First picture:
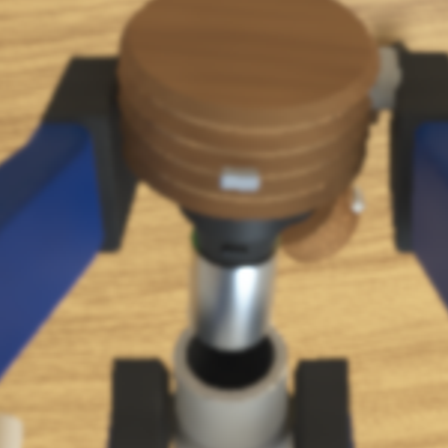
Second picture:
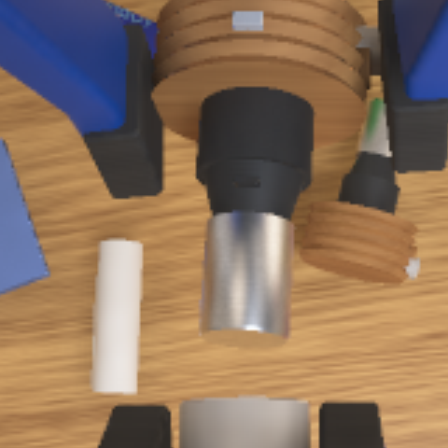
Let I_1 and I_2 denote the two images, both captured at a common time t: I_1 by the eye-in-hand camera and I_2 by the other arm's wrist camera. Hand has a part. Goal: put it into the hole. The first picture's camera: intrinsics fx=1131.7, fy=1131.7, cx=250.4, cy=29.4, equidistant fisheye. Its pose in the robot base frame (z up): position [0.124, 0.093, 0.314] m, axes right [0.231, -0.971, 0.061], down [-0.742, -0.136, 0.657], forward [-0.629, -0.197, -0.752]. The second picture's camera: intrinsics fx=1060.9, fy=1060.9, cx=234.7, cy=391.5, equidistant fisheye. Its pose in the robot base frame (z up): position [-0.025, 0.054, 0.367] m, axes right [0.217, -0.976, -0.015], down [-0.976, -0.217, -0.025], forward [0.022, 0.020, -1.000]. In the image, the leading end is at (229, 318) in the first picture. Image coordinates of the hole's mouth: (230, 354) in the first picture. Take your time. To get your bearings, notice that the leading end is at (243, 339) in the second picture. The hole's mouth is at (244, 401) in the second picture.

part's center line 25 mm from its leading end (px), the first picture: (238, 195)
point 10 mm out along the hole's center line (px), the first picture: (229, 315)
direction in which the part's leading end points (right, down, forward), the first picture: [-0.06, 0.84, 0.54]
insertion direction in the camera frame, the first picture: [0.00, 0.79, 0.61]
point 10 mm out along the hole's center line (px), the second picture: (243, 331)
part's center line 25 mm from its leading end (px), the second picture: (253, 174)
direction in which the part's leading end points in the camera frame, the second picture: [-0.06, 0.98, -0.17]
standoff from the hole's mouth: 9 mm
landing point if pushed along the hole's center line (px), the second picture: (244, 401)
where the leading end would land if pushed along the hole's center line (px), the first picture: (230, 352)
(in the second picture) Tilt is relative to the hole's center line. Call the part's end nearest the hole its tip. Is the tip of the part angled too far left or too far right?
Too far left
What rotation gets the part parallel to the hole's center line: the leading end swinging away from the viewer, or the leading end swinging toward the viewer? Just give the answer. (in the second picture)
away
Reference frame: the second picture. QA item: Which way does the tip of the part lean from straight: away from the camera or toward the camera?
The tip leans 5° toward the camera.
